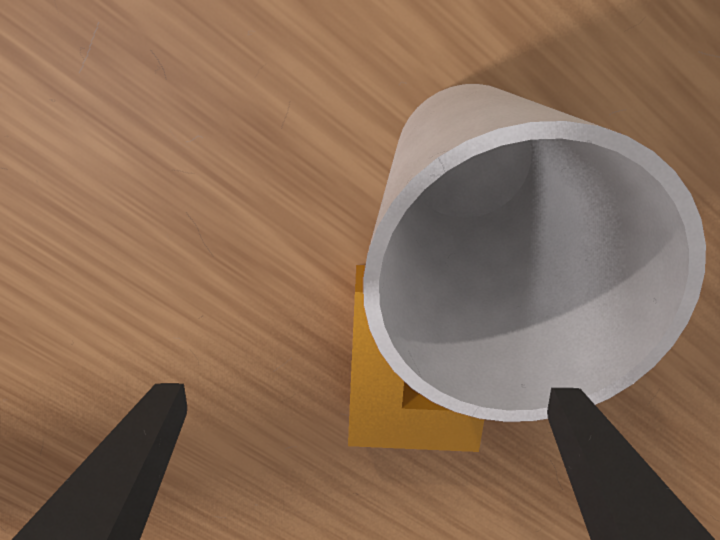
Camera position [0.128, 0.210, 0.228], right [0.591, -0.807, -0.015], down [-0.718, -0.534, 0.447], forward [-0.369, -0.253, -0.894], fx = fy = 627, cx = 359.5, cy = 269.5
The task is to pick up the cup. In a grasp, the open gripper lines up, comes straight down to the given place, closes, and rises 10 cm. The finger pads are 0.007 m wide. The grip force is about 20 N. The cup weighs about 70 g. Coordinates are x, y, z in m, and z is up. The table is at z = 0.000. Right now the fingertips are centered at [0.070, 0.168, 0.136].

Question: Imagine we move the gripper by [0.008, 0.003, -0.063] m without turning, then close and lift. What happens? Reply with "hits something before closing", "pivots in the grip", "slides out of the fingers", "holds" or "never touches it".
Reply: holds

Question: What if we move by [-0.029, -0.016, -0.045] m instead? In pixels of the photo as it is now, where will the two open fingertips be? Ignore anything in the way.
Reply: [229, 388] and [474, 391]

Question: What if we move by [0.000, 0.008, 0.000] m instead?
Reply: [147, 374] and [516, 378]

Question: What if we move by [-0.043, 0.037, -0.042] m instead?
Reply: [17, 329] and [277, 332]

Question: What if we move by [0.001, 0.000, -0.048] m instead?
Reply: [239, 271] and [503, 273]

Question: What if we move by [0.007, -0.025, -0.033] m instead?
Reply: [331, 341] and [612, 344]
